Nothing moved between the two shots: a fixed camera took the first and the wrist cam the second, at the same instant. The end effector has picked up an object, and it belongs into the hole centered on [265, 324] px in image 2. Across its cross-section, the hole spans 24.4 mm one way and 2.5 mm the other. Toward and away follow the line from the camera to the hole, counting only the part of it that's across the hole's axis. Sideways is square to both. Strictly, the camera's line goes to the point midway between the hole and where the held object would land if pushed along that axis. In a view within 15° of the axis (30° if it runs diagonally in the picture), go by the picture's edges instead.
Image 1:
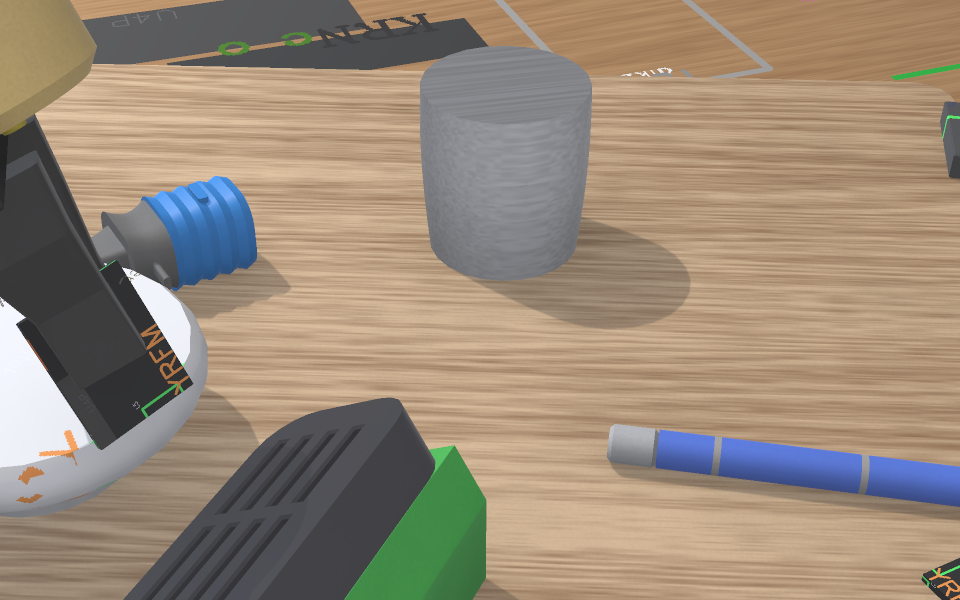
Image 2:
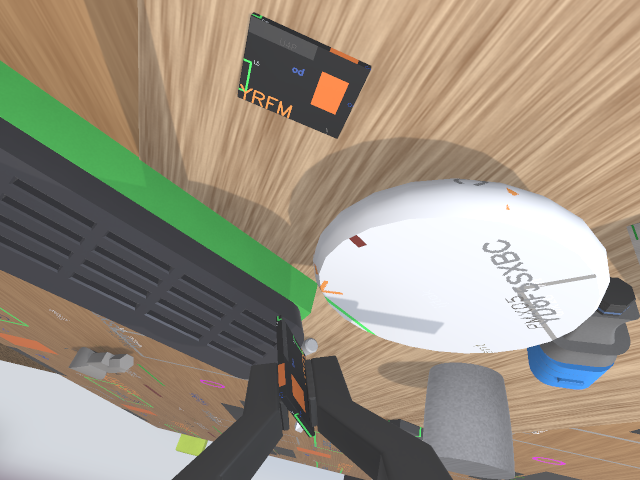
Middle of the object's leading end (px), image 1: (146, 416)
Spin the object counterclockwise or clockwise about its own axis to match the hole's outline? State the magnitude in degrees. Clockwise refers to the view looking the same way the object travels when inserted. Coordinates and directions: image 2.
Counterclockwise, 25°
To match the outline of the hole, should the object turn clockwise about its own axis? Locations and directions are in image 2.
No
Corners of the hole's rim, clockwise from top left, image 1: (279, 441), (287, 440), (225, 511), (217, 512)
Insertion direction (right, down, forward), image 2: [-0.17, -0.53, 0.83]
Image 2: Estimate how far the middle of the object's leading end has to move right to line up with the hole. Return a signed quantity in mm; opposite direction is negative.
-9.5
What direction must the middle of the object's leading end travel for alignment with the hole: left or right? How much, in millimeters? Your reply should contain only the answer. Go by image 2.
Left, 9.5 mm
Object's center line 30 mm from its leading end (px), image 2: (297, 412)
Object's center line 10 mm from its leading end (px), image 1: (122, 378)
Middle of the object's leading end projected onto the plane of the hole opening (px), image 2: (286, 299)
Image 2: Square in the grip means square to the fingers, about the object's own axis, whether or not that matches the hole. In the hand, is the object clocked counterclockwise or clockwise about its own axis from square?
Counterclockwise
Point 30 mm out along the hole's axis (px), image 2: (269, 383)
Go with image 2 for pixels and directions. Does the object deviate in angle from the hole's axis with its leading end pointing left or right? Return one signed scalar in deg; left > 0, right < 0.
-2
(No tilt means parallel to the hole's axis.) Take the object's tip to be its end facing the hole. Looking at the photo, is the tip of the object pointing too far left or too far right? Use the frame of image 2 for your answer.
It's pointing too far right.
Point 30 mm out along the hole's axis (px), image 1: (179, 361)
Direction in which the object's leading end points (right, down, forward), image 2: [-0.13, -0.55, 0.82]
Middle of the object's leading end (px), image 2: (291, 336)
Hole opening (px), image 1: (253, 475)
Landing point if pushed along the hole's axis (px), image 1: (197, 491)
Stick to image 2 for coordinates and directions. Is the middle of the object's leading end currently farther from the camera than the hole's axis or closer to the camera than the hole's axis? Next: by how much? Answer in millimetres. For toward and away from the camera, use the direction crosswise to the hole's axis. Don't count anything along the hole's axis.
Closer, 12.8 mm
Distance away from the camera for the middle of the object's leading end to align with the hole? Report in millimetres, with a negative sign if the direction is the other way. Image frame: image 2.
12.8
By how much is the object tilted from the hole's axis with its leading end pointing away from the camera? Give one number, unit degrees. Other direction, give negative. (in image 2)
-1
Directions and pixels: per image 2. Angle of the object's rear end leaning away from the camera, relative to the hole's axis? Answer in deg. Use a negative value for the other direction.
1
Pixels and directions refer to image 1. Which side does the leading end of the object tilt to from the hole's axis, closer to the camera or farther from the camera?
Farther
